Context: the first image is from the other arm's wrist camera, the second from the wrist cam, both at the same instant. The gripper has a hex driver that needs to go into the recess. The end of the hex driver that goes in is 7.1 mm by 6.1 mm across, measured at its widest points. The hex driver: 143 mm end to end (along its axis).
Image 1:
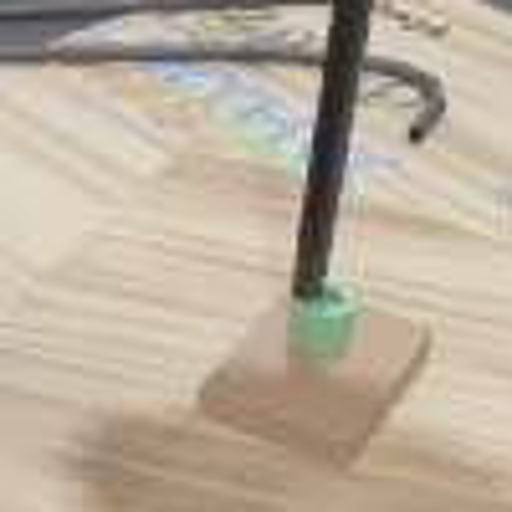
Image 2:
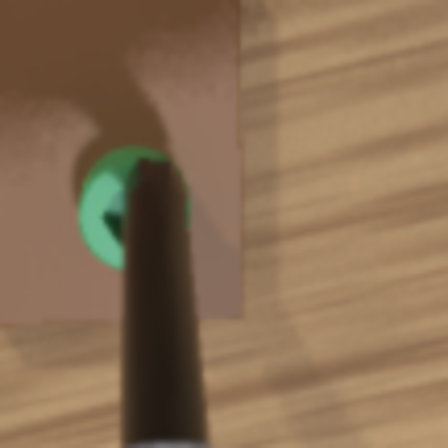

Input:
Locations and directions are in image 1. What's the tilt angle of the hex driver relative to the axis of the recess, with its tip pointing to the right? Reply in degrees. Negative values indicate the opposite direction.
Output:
-1

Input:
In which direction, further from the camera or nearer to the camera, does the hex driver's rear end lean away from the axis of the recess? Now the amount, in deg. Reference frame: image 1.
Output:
Further, 6 deg

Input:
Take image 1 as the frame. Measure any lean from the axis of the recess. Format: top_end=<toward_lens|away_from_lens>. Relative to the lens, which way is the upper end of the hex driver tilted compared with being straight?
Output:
top_end=away_from_lens

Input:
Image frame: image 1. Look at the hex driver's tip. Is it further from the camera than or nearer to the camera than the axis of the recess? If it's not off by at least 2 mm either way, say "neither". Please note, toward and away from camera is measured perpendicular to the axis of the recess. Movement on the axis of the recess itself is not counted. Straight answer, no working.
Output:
Nearer

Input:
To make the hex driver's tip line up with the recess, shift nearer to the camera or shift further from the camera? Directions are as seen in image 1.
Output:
Further

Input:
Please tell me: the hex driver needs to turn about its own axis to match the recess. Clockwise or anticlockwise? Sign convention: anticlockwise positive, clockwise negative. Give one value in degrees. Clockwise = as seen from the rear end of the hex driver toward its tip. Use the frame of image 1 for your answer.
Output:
2

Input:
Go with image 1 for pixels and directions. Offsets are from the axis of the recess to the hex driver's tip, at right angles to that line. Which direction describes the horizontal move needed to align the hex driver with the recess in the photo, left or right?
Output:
Right
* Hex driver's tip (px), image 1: [306, 294]
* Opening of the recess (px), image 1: [325, 295]
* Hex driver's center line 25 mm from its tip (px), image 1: [325, 174]
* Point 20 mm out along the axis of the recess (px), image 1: [338, 207]
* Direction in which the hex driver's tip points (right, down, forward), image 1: [-0.10, 0.77, 0.63]
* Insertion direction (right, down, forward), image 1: [-0.06, 0.70, 0.71]
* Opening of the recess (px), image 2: [134, 218]
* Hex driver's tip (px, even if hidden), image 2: [153, 183]
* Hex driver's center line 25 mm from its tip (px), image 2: [157, 260]
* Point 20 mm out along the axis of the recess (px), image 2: [131, 261]
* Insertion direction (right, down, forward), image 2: [-0.07, -0.33, 0.94]
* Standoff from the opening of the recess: 2 mm
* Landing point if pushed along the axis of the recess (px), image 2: [153, 179]
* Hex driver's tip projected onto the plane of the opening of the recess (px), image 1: [304, 303]
